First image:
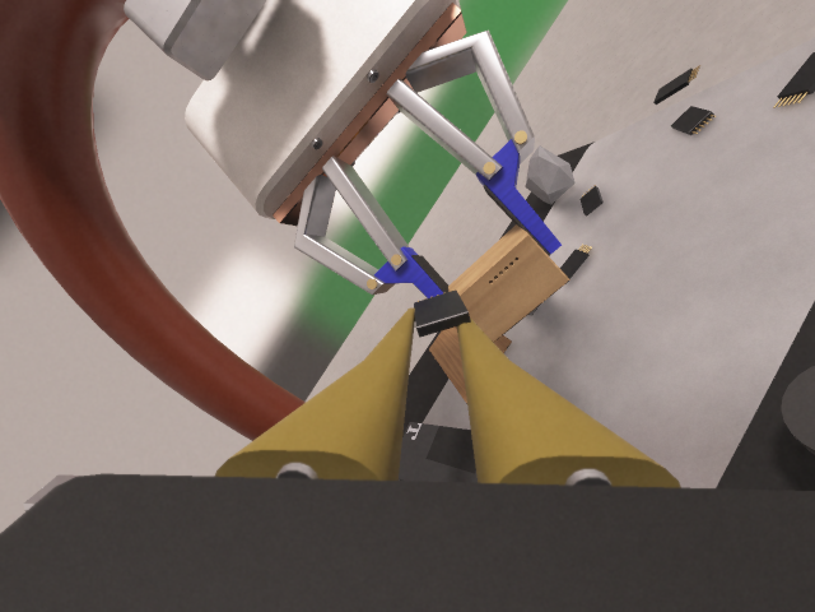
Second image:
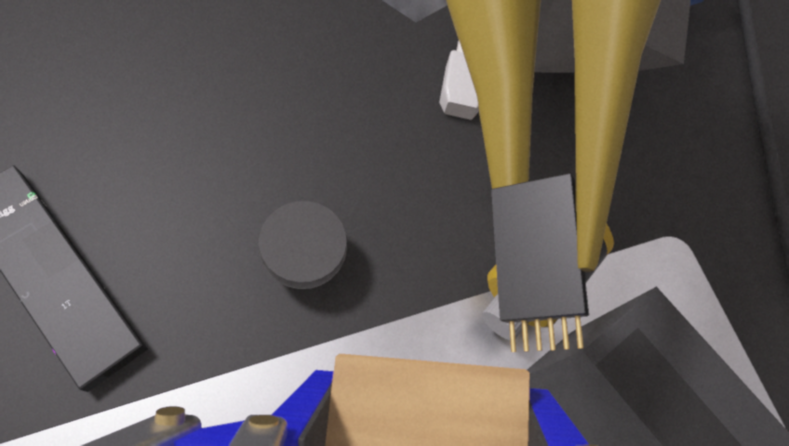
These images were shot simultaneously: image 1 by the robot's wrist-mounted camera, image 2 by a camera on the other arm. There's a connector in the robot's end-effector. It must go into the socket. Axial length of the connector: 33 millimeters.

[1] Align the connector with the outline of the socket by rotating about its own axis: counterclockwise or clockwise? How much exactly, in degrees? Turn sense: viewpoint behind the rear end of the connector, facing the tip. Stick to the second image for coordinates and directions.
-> counterclockwise, 27°
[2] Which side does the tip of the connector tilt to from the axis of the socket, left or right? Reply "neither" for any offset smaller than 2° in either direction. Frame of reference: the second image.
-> right
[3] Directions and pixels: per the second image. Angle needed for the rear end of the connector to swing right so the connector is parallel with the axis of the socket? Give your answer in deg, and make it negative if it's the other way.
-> 6
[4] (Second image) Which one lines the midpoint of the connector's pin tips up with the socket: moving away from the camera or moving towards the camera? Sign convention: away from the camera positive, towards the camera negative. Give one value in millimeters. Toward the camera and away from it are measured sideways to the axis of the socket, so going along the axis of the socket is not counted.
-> 9.6
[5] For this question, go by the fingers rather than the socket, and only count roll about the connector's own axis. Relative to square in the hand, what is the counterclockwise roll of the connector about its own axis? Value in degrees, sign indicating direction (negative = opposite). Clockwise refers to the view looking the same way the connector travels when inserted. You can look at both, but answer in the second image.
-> 16
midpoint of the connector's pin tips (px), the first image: (434, 296)
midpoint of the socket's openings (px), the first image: (503, 270)
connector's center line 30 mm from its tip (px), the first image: (442, 321)
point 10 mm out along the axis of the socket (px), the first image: (508, 278)
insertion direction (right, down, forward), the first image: [0.06, -0.34, 0.94]
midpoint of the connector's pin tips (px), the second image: (546, 350)
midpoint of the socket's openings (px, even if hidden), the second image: (413, 360)
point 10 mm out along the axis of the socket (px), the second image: (416, 312)
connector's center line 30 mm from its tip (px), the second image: (533, 198)
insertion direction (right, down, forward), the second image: [-0.09, 0.96, -0.28]
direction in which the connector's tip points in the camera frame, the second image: [0.01, 0.96, -0.29]
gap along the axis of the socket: 3.3 mm
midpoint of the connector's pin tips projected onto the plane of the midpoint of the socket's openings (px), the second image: (546, 368)
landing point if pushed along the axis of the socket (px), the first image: (434, 293)
